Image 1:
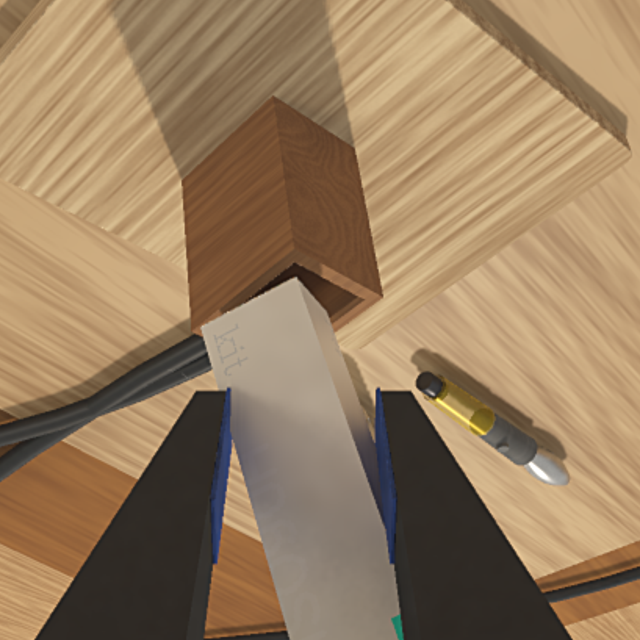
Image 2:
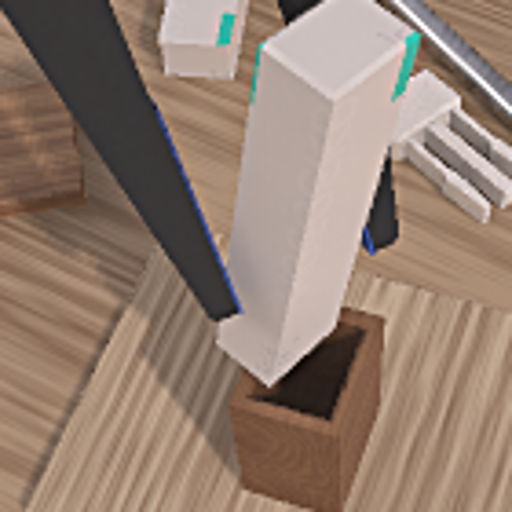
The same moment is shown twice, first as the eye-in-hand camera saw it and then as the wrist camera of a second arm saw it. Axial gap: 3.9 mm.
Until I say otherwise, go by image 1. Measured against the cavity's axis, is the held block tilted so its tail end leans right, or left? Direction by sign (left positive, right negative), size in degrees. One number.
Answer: -9

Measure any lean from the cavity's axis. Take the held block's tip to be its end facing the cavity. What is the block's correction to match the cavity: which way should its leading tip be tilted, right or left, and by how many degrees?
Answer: Right, 9 degrees

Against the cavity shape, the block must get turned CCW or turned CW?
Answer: CCW

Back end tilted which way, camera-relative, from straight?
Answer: Away from the camera.

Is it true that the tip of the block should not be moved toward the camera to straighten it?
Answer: Yes

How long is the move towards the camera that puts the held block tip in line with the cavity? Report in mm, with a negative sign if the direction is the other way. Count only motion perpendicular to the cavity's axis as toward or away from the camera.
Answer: -5.3

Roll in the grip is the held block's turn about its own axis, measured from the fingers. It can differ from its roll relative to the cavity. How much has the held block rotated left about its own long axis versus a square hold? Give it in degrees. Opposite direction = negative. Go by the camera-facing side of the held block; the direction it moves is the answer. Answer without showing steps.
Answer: +25

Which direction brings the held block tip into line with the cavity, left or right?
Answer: right
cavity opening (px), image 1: (287, 314)
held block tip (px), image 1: (263, 316)
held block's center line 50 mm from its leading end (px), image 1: (344, 565)
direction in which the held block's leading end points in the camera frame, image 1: [-0.27, -0.81, 0.52]
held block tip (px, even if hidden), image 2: (275, 337)
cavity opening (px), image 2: (308, 360)
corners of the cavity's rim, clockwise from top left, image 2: (288, 304), (365, 326), (329, 419), (249, 395)
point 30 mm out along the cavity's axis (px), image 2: (304, 270)
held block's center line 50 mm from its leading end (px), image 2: (314, 160)
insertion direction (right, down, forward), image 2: [0.01, 0.46, 0.89]
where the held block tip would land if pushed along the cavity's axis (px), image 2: (276, 348)
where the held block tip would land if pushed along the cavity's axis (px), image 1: (261, 299)
